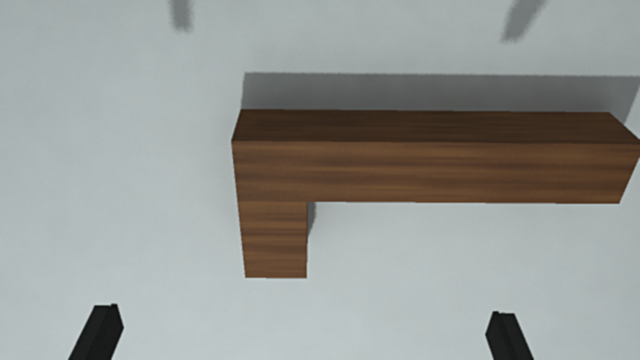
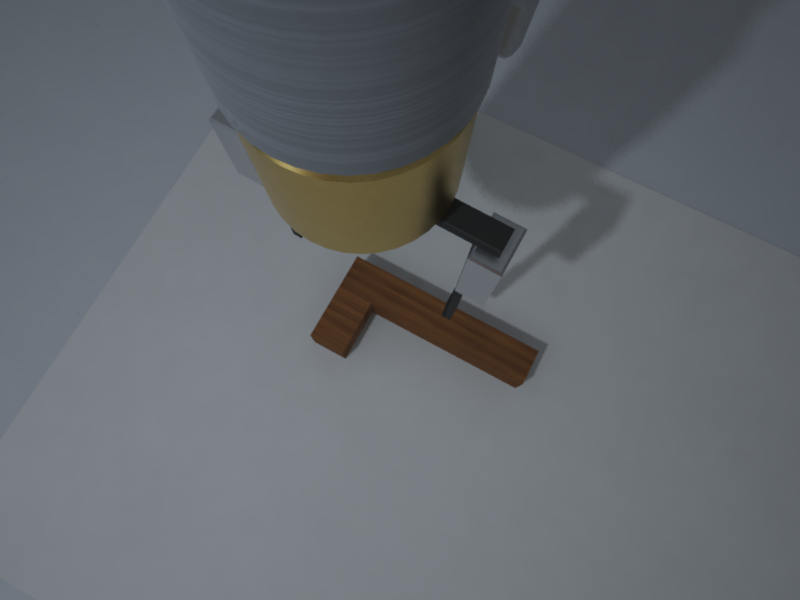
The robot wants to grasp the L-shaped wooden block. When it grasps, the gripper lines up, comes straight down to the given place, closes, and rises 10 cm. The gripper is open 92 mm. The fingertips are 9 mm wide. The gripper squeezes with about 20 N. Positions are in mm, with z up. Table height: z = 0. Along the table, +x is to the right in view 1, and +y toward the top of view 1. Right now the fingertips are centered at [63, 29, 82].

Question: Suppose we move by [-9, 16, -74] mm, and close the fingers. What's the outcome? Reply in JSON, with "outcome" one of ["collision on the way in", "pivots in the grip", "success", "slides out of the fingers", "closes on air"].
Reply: {"outcome": "collision on the way in"}

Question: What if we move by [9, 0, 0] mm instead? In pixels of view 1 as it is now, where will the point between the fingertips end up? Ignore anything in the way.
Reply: [343, 318]

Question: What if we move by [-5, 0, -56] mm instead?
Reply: [294, 189]

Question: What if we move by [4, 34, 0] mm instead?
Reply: [324, 210]

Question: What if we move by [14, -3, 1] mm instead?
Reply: [362, 328]

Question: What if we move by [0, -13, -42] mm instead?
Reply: [309, 244]

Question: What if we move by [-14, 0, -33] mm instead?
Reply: [263, 232]
